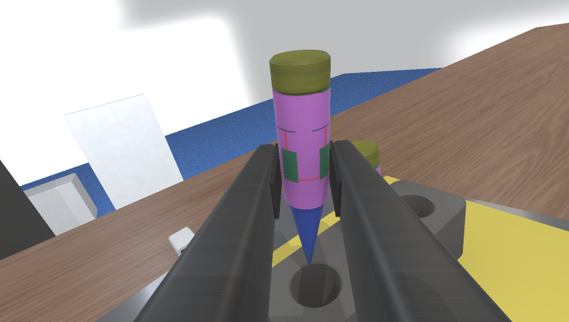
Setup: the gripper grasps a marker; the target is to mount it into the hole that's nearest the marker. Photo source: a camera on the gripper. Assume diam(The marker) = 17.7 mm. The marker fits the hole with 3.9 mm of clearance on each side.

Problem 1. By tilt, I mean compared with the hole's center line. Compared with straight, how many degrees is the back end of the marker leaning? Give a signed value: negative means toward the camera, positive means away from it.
-9°
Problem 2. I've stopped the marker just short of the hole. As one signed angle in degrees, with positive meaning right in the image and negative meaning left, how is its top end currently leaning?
7°
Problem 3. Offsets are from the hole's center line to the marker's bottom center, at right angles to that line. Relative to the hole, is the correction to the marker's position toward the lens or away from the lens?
Toward the lens
